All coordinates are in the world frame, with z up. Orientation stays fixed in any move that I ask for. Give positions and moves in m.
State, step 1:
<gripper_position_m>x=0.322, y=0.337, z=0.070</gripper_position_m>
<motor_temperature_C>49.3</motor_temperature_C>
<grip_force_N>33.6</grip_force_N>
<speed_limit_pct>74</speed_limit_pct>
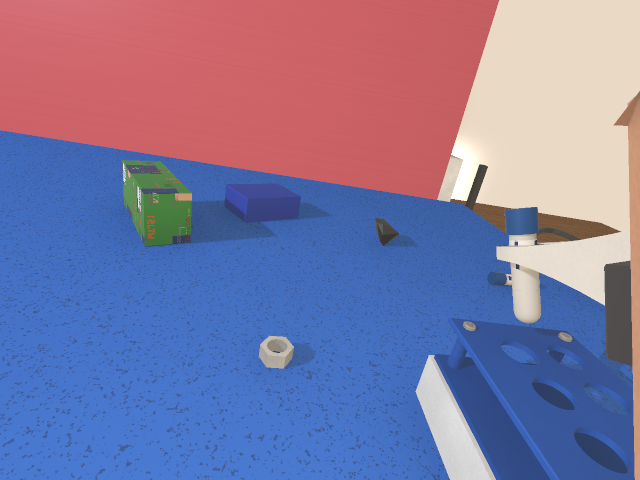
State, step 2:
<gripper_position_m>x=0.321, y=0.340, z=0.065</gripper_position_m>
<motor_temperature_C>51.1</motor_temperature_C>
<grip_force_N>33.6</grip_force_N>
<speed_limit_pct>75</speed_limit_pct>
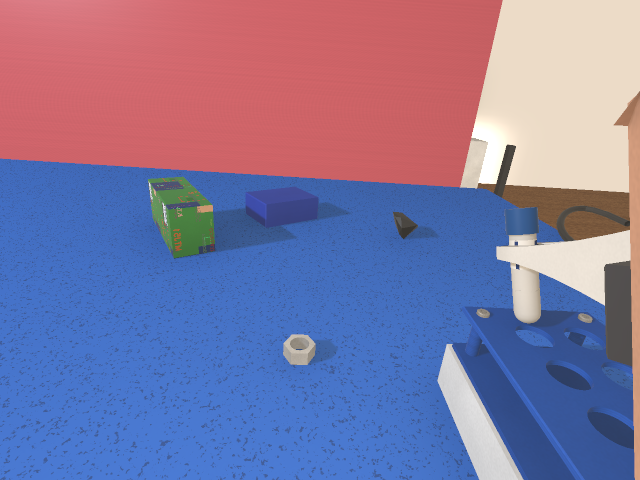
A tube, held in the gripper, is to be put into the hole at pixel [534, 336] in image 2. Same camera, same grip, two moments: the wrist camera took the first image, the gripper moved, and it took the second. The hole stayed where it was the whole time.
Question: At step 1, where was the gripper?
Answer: x=0.322, y=0.337, z=0.070
